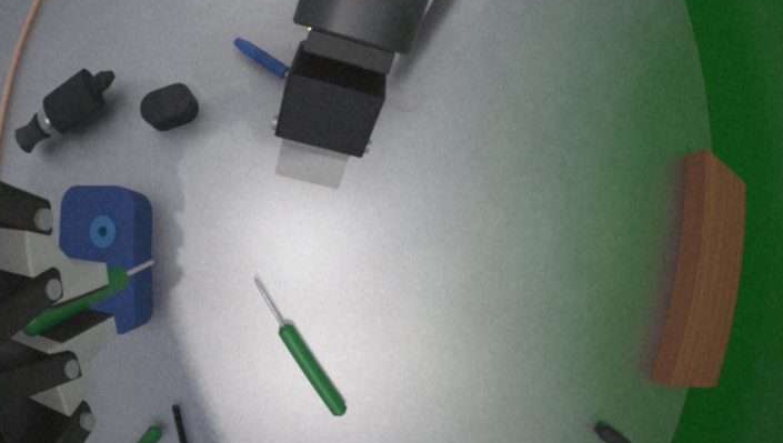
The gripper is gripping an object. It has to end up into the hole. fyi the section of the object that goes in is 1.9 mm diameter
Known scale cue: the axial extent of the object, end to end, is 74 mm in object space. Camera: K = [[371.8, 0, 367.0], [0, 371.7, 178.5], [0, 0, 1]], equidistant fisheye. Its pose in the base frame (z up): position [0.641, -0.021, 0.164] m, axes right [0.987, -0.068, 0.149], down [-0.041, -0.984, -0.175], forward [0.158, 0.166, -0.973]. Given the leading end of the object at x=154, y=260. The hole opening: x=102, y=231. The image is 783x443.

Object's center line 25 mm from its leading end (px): x=121, y=276
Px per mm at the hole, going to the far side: 1.9
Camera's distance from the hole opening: 16.8 cm
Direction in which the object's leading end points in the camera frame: [-0.07, -0.01, 1.00]
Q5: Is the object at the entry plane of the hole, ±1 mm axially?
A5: Yes
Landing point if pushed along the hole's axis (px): x=154, y=260
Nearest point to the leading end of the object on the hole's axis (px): x=102, y=231
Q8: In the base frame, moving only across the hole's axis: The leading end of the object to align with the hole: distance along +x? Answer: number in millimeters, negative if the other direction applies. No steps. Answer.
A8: -25.2
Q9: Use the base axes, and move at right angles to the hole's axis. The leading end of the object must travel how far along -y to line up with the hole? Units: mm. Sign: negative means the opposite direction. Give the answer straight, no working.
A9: -11.7
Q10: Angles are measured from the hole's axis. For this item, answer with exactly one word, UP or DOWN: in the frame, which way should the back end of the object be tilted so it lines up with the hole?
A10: UP
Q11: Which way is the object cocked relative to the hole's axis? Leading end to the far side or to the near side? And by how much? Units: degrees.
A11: 5° to the near side
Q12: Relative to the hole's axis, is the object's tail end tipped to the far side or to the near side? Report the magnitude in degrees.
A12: 5° to the far side
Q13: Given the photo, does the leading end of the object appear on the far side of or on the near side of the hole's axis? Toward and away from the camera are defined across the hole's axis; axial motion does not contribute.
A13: Near side
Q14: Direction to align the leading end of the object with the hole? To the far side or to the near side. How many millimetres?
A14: 25.4 mm to the far side
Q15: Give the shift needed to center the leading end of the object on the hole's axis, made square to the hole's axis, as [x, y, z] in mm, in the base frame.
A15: [-25.2, 11.7, 0.0]
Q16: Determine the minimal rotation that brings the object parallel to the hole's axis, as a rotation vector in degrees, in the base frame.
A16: [-10, 5, 0]
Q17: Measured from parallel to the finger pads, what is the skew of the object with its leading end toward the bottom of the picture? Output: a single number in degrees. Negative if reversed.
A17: 0
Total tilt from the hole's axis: 12°
